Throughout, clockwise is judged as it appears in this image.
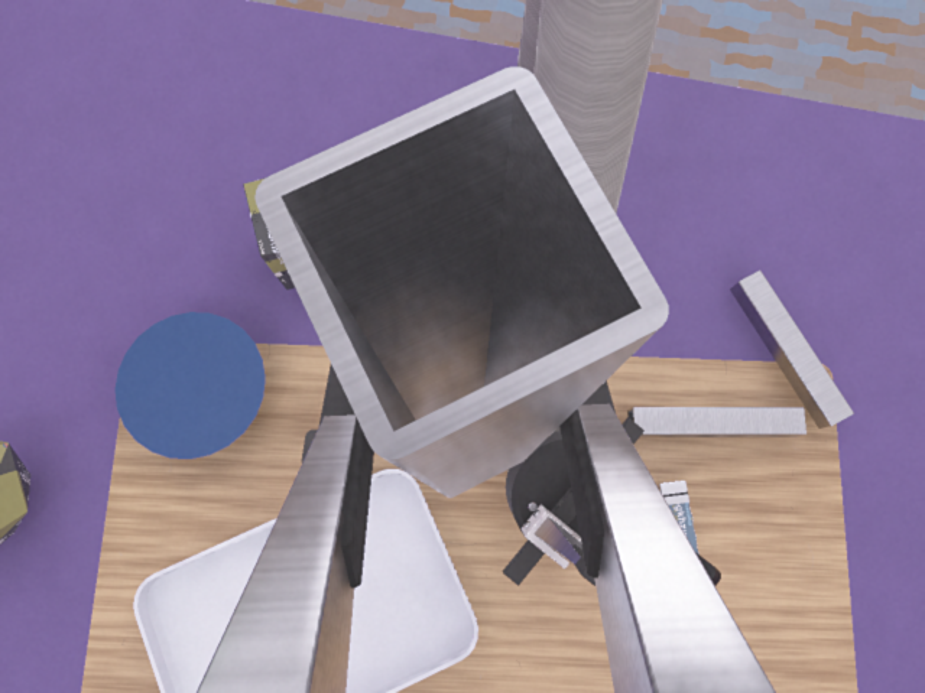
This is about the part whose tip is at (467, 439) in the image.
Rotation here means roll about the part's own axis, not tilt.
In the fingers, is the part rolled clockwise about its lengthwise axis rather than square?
no

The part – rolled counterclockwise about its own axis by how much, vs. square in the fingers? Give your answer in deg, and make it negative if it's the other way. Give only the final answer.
24
